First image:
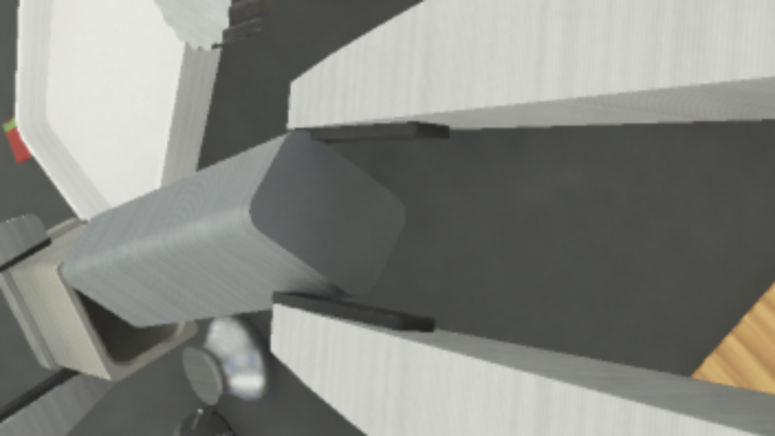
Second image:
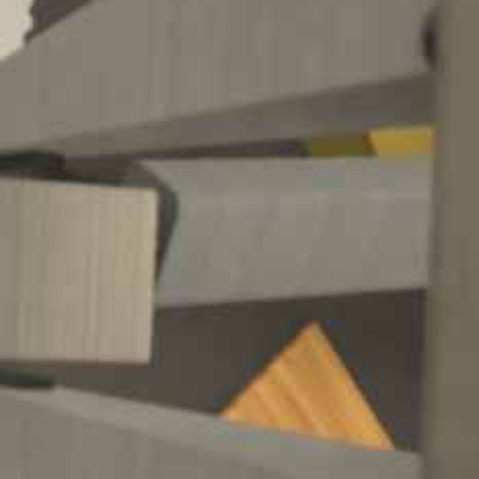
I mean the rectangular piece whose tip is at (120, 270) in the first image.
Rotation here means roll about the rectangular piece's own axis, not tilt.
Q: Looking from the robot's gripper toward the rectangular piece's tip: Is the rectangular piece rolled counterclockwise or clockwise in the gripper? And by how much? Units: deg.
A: Clockwise, 29°
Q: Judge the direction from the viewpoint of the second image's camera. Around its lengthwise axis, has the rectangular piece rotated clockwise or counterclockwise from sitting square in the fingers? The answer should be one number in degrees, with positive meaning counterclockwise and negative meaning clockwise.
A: 29
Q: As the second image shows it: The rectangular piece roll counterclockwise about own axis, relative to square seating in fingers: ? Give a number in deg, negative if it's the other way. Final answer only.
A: 29
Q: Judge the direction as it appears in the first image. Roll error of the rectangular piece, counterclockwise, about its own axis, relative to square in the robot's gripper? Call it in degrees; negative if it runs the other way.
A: -29
